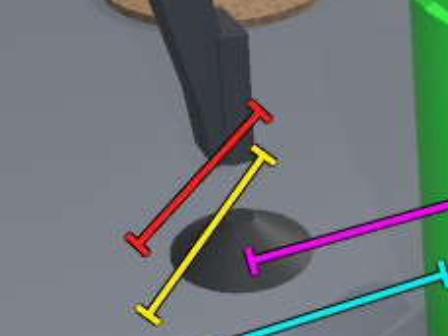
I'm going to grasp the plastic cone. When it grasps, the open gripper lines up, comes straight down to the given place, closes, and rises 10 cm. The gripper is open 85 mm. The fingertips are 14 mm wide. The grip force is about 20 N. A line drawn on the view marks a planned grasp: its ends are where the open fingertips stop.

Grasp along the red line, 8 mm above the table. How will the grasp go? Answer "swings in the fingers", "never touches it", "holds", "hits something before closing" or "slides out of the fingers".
never touches it
